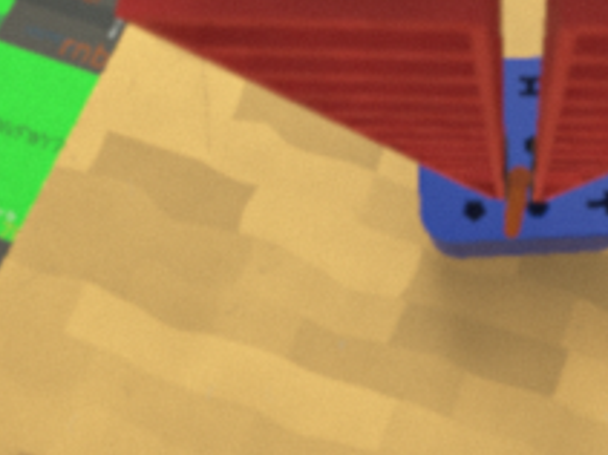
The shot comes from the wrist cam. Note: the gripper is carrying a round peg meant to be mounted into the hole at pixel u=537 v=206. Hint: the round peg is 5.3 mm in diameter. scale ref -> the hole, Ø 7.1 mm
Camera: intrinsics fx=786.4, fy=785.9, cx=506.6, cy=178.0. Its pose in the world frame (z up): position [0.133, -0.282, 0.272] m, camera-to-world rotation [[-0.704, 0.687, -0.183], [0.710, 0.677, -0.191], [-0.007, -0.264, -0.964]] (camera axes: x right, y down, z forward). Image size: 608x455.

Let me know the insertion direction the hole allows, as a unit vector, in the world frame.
[0.00, 0.00, -1.00]

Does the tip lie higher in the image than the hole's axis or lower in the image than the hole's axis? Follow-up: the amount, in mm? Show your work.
Tip at (511, 229), hole at (537, 206)
Gap along the axis ≈ 2.7 mm
Pushed straight in, it lands at (511, 231)
Its miss has a component of 24.5 px toward the bottom of the picture
Scale that way ≈ 3.1 px/mm
Offset = 24.5 / 3.1 = 7.9 mm
Answer: lower, 7.9 mm

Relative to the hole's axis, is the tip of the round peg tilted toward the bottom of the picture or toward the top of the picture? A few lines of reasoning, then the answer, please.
Tip at (511, 229)
50 mm back along its center line: (517, 195)
If it were straight, that would be at (511, 189)
The difference has a component of 5.7 px toward the bottom of the picture
At about 3.88 px/mm, that's 5.7 / 3.88 = 1.5 mm
Its rear end leans asin(1.5 / 50) = 2° that way, so its tip points toward the top of the picture
Answer: up

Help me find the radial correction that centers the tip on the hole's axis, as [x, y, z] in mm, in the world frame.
[-11.3, 0.2, 0.0]

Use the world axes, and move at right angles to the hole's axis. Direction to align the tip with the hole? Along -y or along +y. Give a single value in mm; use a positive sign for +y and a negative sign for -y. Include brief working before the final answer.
Move right ≈ 8.1 mm, along [-0.70, 0.71, 0.00]
Move toward the bottom of the picture ≈ -7.9 mm, along [0.71, 0.70, 0.00]
y: 8.1 × 0.71 + -7.9 × 0.7 = 0.2 mm
Answer: +0.2

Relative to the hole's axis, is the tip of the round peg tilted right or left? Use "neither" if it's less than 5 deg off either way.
neither

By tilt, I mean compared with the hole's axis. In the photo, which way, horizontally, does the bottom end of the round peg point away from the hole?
Left

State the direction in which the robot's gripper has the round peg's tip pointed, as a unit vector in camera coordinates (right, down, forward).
[-0.02, 0.24, 0.97]

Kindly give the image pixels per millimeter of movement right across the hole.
3.2

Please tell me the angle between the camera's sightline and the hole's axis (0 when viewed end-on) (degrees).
13 deg
